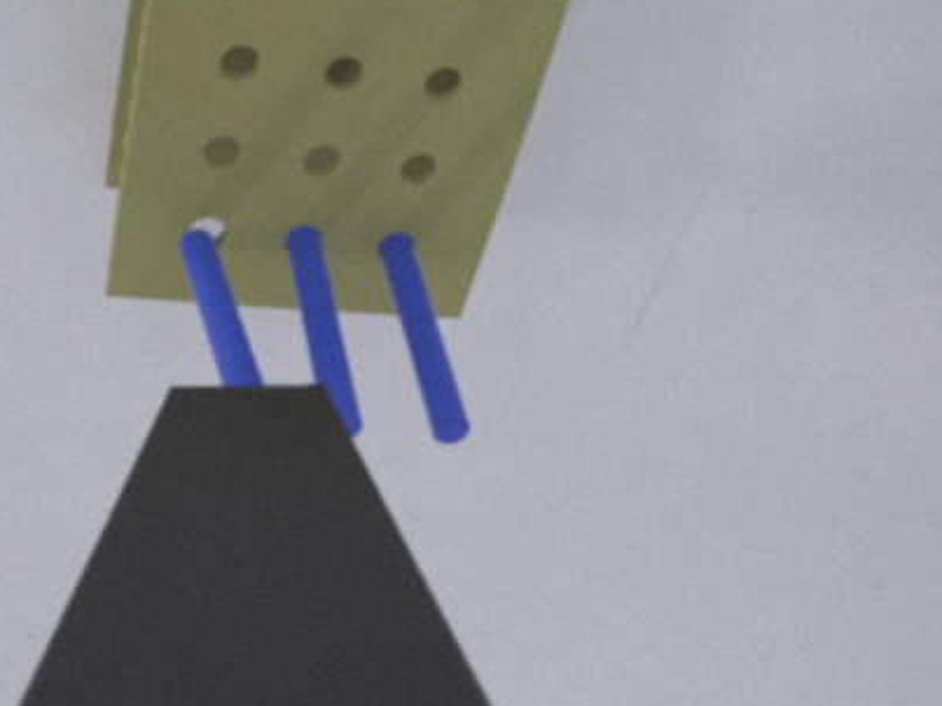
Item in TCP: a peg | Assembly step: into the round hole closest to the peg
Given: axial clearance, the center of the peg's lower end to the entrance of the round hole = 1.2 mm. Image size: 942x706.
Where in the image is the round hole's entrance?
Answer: [207, 233]
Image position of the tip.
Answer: [195, 240]
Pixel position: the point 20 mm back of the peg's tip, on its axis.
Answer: [224, 329]
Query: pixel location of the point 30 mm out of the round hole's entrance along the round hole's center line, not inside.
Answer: [226, 397]
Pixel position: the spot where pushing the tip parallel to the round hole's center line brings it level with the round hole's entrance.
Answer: [195, 235]
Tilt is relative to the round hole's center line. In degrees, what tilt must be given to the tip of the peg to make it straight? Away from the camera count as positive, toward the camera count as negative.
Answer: -6°
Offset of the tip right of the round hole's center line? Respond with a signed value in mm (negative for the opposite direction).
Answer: -2
